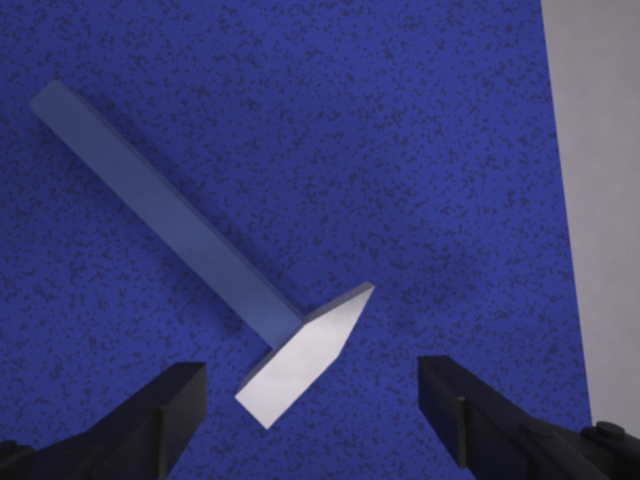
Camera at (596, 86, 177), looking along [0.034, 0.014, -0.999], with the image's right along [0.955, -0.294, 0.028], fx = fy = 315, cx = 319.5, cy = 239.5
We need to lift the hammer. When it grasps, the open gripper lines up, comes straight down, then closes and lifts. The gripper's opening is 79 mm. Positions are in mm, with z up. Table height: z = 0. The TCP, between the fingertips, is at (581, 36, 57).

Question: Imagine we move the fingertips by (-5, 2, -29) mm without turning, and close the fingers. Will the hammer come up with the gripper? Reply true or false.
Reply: false

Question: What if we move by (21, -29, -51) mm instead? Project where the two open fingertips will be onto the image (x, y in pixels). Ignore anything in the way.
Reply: (292, 385) and (438, 381)

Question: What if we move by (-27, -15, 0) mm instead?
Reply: (147, 449) and (360, 442)
